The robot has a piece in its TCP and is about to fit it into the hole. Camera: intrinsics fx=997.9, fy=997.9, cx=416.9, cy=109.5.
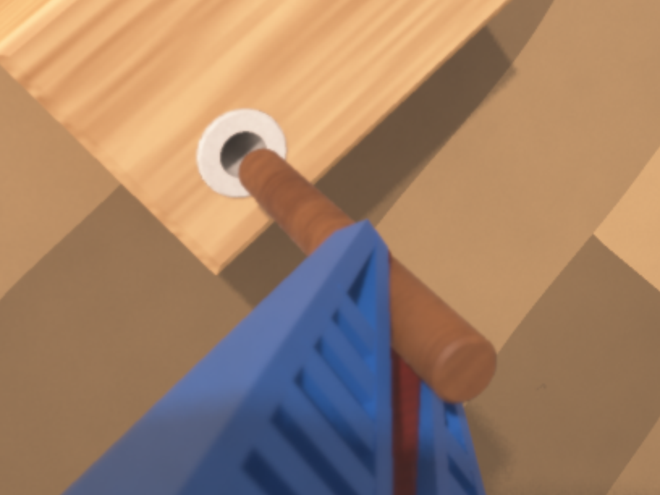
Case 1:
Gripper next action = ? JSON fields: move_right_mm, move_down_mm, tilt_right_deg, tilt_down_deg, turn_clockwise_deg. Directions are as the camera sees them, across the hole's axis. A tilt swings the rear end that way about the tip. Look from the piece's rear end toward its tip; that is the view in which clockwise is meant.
{"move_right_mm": -0.1, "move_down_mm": 0.0, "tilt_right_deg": 0, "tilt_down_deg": 0, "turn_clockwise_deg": 0}
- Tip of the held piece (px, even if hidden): [260, 170]
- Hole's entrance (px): [243, 154]
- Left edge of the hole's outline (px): [219, 158]
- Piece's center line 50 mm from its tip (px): [405, 311]
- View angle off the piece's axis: 26°
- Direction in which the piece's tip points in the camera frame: [-0.45, -0.25, 0.86]
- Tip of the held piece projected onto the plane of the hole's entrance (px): [244, 154]
